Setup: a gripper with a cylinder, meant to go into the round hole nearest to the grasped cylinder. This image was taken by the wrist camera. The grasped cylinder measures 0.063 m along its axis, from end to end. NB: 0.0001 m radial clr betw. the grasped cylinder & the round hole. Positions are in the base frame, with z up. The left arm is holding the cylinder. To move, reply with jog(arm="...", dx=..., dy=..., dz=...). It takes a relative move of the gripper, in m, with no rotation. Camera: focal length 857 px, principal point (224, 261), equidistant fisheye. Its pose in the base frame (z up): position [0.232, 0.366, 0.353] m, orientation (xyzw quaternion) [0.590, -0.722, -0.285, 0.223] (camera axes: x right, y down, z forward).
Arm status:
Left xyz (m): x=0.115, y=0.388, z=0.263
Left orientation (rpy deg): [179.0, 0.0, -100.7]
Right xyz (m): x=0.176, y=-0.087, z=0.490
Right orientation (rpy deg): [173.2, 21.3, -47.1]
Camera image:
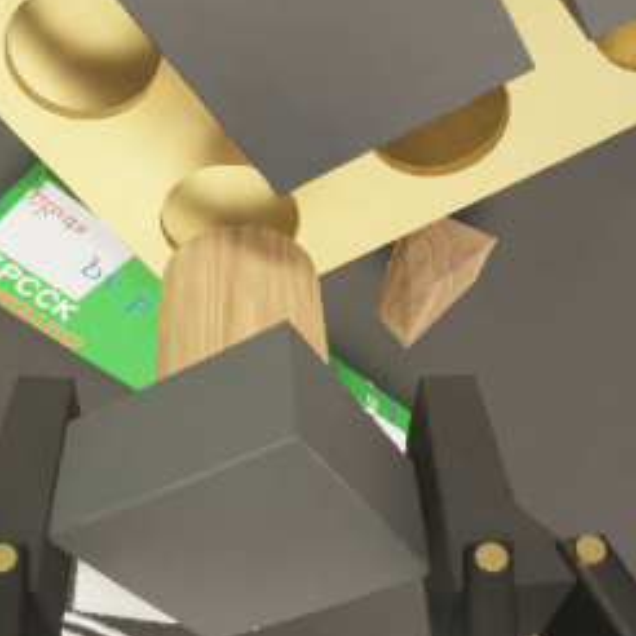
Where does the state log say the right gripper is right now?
x=0.176, y=-0.087, z=0.490
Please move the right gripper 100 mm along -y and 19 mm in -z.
jog(arm="right", dx=0.000, dy=-0.100, dz=-0.019)
